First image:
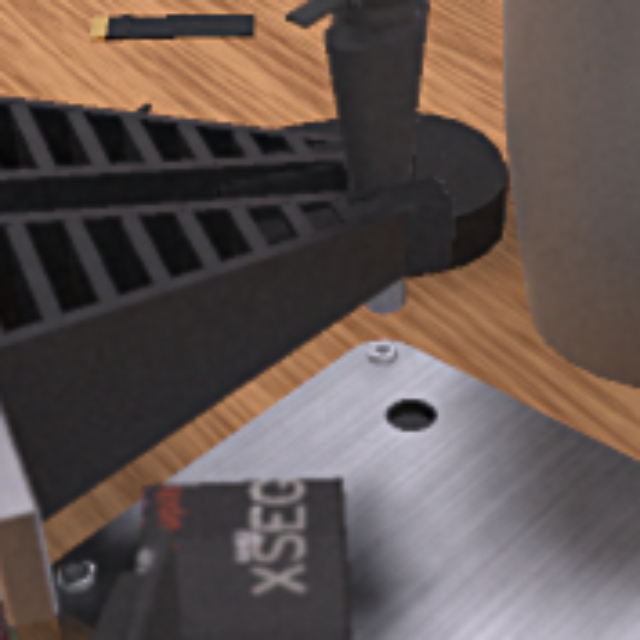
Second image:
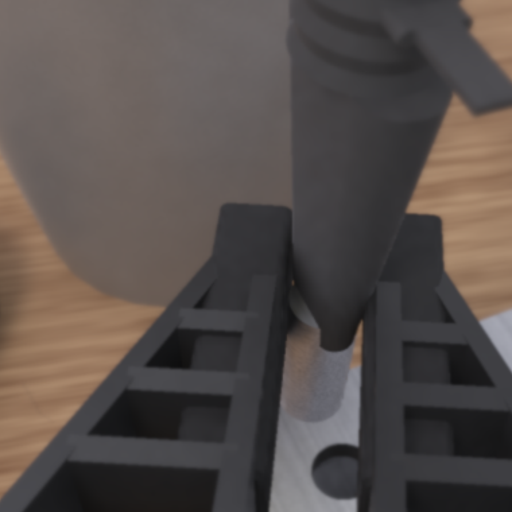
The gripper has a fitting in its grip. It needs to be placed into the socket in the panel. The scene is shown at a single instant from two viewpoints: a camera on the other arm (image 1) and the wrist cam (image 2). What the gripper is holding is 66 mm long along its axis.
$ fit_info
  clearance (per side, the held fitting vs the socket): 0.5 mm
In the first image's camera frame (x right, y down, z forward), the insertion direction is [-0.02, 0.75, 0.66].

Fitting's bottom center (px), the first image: (383, 299)
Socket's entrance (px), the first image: (411, 415)
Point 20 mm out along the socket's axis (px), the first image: (412, 321)
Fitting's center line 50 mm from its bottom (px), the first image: (377, 27)
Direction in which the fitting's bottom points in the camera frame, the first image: [-0.01, 0.69, 0.73]
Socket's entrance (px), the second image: (343, 470)
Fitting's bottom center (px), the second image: (310, 395)
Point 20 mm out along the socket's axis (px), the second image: (349, 386)
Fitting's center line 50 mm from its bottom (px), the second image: (366, 56)
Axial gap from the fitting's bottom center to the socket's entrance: 22.1 mm
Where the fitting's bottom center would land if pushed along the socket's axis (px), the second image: (307, 489)
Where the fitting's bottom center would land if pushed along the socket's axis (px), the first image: (384, 403)
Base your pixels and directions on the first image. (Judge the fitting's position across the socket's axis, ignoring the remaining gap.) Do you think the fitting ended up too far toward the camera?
No
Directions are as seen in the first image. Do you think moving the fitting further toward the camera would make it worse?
No
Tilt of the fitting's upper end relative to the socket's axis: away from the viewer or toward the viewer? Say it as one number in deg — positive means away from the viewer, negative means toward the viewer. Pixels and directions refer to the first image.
-5
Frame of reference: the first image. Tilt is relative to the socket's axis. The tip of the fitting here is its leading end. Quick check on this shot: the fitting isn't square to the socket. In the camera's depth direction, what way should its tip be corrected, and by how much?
Toward the camera, 5°
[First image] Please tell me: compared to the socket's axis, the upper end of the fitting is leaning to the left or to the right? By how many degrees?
Left, 1 degree
